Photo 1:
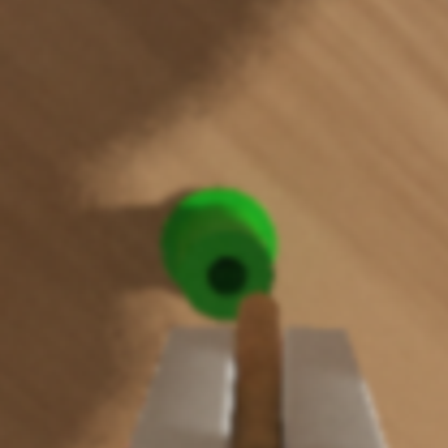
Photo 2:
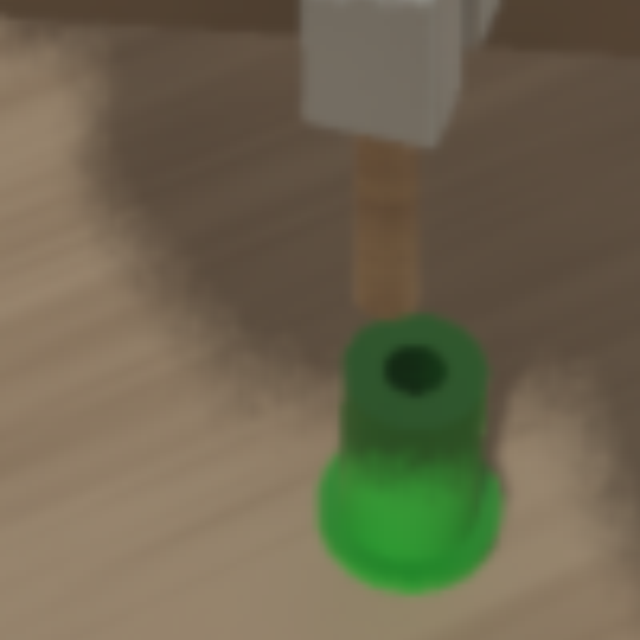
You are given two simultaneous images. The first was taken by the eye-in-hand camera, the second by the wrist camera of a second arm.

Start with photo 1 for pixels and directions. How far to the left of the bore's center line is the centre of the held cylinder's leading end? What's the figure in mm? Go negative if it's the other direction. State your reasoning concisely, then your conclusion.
Tip at (259,312), bore at (227,276)
Gap along the axis ≈ 11.6 mm
Pushed straight in, it lands at (251,289)
Its miss has a component of 24.6 px to the right
Scale that way ≈ 7.8 px/mm
Offset = 24.6 / 7.8 = 3.2 mm
Answer: -3.2
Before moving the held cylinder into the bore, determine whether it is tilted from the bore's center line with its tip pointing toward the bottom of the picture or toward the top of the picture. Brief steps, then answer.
Tip at (259,312)
30 mm back along its center line: (257,399)
If it were straight, that would be at (282,386)
The difference has a component of 12.9 px toward the bottom of the picture
At about 9.24 px/mm, that's 12.9 / 9.24 = 1.4 mm
Its tail end leans asin(1.4 / 30) = 3° that way, so its tip points toward the top of the picture
Answer: up
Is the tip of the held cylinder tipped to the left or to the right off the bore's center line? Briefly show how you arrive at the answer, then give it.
Tip at (259,312)
30 mm back along its center line: (257,399)
If it were straight, that would be at (282,386)
The difference has a component of 24.9 px to the left
At about 9.67 px/mm, that's 24.9 / 9.67 = 2.6 mm
Its tail end leans asin(2.6 / 30) = 5° that way, so its tip points to the right
Answer: right
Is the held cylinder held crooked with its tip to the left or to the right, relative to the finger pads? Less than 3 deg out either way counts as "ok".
ok
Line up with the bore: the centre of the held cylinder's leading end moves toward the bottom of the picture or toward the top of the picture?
up
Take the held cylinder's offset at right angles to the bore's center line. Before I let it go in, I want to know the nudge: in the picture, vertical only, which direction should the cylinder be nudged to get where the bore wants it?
Up
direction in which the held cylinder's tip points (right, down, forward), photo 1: [0.00, -0.22, 0.98]
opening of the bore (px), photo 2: (415,369)
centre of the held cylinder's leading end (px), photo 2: (387,300)
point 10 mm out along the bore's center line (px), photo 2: (418,290)
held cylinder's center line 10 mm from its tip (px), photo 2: (387,207)
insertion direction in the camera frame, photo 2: [0.01, 0.79, 0.62]
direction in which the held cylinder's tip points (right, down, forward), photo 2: [0.02, 0.84, 0.54]
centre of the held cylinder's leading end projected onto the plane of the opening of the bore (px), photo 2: (384,393)
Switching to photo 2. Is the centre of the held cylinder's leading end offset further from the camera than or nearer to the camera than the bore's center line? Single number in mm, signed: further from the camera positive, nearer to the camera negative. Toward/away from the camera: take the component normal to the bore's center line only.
-2.6
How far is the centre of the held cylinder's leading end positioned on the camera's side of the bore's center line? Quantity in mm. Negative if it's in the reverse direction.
+2.6
